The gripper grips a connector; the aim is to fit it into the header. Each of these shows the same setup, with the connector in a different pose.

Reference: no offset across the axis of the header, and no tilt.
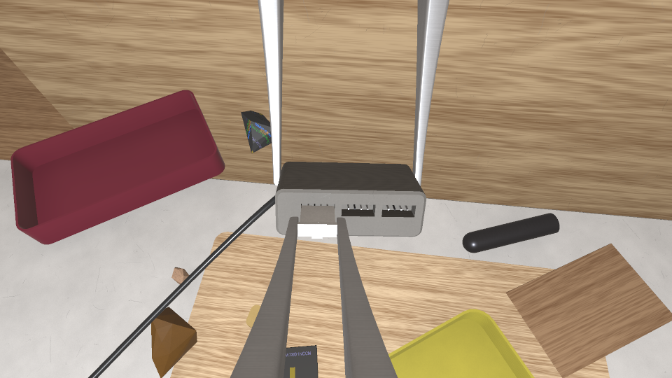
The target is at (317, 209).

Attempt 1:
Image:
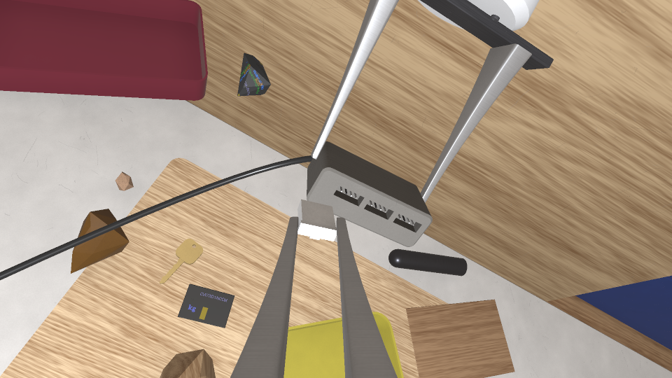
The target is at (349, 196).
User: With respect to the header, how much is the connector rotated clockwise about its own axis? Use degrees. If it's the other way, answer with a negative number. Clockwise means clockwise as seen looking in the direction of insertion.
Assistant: -10

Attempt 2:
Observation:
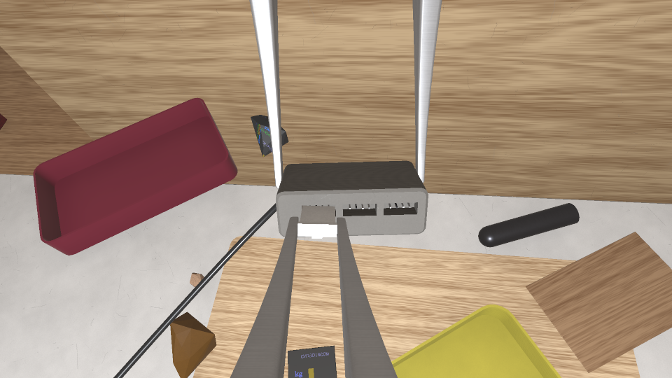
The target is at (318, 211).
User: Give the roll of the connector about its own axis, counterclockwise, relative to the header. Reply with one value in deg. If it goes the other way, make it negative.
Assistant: -4

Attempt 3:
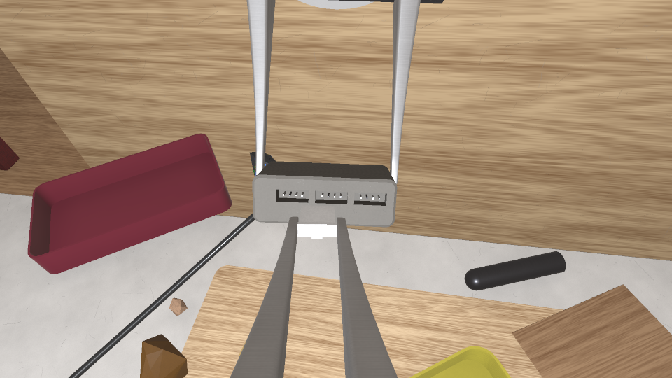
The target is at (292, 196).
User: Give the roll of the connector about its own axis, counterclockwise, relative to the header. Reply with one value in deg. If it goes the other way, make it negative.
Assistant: 0

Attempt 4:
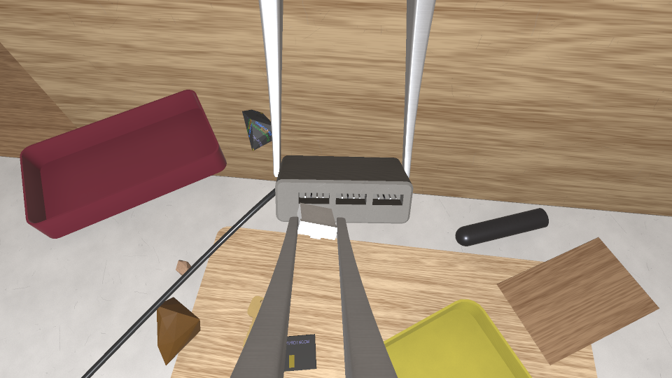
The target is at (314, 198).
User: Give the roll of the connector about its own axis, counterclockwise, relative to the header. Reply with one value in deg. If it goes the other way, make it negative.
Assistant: -14
